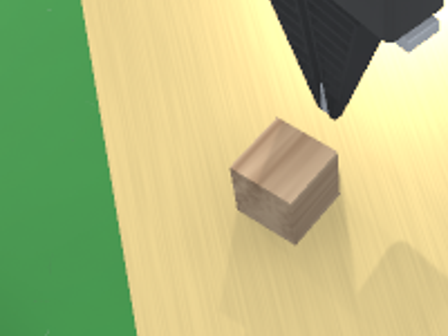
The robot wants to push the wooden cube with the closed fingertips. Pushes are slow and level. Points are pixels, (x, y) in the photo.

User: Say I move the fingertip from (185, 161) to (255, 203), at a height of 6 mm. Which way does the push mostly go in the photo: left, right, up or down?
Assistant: right

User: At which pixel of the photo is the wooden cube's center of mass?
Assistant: (286, 181)

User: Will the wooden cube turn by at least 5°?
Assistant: Yes
